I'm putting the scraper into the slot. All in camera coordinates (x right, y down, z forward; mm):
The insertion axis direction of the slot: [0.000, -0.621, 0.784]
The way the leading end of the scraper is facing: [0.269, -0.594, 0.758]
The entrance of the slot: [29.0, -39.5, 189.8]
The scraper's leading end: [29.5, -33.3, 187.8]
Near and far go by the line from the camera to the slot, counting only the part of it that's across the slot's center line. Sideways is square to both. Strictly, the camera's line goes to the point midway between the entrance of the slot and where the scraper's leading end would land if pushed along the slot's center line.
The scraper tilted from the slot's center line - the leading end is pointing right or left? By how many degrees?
right, 15 deg
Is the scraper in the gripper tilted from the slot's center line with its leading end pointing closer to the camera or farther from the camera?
farther
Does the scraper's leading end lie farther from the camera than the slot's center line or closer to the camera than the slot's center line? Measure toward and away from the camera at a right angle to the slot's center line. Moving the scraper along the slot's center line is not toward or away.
farther
